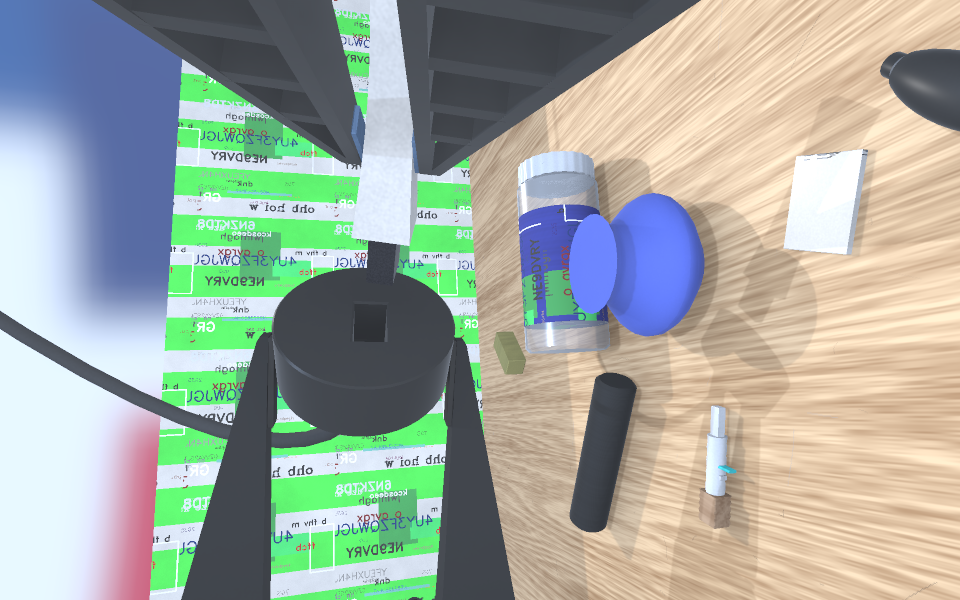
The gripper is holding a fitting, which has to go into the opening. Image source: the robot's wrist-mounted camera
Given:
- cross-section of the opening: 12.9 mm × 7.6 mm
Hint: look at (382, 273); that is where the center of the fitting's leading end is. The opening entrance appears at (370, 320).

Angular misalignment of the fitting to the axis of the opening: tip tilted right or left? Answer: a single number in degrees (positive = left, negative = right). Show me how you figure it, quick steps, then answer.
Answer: Tip at (382, 273)
30 mm back along its center line: (392, 146)
If it were straight, that would be at (390, 154)
The difference has a component of 1.7 px right
At about 4.97 px/mm, that's 1.7 / 4.97 = 0.3 mm
Its rear end leans asin(0.3 / 30) = 1° that way, so its tip points left
Final answer: 1

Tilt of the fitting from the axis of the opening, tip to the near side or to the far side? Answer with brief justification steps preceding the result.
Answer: If it were straight, the fitting would be seen about 53° from end-on
It's seen about 62° from end-on
Its rear end leans 62 - 53 = 9° to the far side, so its tip points to the near side
Final answer: Near side

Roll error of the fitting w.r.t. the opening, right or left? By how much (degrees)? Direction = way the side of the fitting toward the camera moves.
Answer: Left, 9 degrees

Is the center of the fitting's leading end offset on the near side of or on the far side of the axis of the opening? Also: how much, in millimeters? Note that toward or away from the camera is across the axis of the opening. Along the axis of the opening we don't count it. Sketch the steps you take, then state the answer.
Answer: Tip at (382, 273), opening at (370, 320)
Gap along the axis ≈ 6.8 mm
Pushed straight in, it lands at (381, 295)
Its miss has a component of 25.7 px to the far side
Scale that way ≈ 2.75 px/mm
Offset = 25.7 / 2.75 = 9.3 mm
Final answer: Far side, 9.3 mm

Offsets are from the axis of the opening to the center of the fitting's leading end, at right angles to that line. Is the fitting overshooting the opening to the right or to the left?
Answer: right
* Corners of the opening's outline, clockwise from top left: (354, 302), (387, 303), (387, 340), (352, 340)
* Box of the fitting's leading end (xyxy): [366, 261, 397, 285]
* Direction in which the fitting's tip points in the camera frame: [-0.16, 0.85, 0.50]
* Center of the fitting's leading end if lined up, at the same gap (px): (371, 298)
